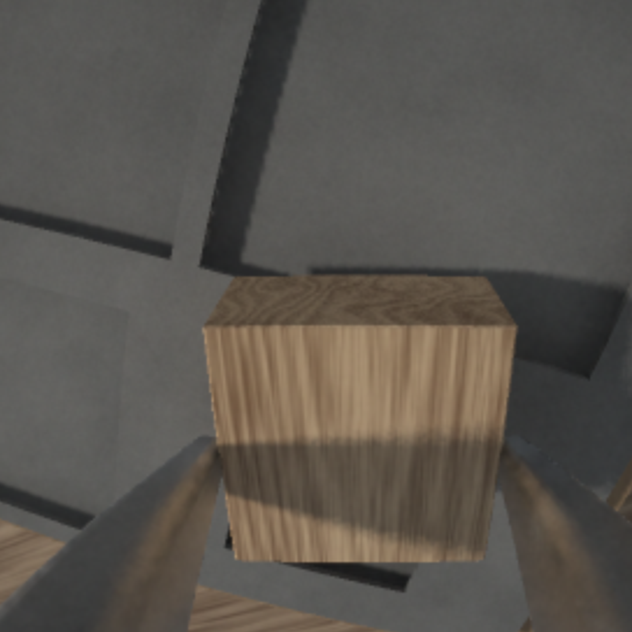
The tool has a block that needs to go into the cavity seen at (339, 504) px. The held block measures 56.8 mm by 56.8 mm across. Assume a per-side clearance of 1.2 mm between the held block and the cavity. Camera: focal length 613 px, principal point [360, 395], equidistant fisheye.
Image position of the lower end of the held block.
[360, 387]
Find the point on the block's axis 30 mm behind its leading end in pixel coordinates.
[360, 456]
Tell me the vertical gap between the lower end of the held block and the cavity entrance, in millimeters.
5 mm
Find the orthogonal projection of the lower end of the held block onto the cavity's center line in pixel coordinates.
[338, 514]
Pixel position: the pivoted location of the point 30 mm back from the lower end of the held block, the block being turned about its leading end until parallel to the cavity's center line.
[352, 459]
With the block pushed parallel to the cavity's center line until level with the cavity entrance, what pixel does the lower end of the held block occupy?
[361, 378]
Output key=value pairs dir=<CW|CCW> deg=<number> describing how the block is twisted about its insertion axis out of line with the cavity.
dir=CCW deg=16
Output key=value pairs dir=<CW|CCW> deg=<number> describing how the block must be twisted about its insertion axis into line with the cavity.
dir=CW deg=16
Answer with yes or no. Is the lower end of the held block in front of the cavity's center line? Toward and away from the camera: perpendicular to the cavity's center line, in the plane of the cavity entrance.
Yes
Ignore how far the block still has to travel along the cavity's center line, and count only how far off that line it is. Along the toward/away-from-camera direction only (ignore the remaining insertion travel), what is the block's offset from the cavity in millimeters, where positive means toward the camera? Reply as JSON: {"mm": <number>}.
{"mm": 41}
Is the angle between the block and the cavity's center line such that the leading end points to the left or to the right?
Left
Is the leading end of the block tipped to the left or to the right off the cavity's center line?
Left
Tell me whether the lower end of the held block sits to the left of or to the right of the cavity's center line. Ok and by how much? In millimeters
Right, 2 mm
